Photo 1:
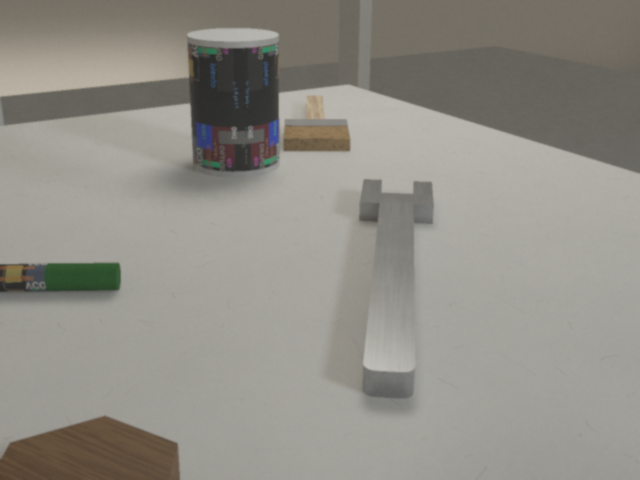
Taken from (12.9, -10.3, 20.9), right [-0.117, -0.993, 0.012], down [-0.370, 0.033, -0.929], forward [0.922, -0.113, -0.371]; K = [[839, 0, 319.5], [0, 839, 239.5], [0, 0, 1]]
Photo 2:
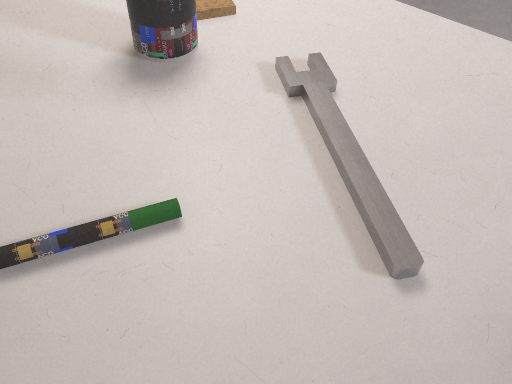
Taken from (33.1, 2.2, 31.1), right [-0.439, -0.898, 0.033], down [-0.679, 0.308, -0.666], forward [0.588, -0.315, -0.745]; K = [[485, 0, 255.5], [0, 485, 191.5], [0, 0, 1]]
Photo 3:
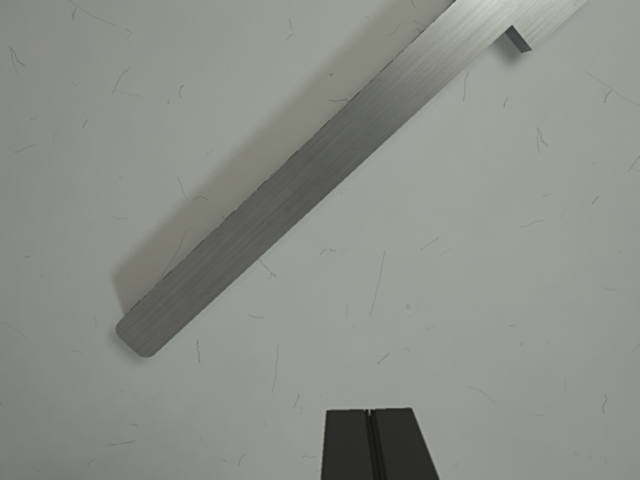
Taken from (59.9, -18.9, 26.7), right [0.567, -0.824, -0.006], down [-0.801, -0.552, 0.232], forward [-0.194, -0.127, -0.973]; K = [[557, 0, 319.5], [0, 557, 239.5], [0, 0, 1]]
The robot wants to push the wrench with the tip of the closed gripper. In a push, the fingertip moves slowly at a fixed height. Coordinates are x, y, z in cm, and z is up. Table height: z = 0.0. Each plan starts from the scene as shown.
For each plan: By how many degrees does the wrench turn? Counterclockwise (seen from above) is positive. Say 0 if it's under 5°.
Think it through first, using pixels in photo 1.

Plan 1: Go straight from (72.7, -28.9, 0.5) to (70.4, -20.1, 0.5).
Center of mass: (394, 253)
Path: (465, 190) to (356, 203)
Looking along the push, its line passes 10.0 cm right of the center of mass.
Pushing on the right turns it counterclockwise.
Answer: 20

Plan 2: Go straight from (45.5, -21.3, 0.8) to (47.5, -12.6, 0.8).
Center of mass: (394, 253)
Path: (467, 374) to (276, 362)
Looking along the push, its line passes 14.3 cm left of the center of mass.
Pushing on the left turns it clockwise.
Answer: -21

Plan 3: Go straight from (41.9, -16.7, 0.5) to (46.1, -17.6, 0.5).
Center of mass: (394, 253)
Path: (384, 431) to (386, 377)
Looking along the push, its line passes 0.1 cm left of the center of mass.
That leaves almost no lever to turn it.
Answer: 0
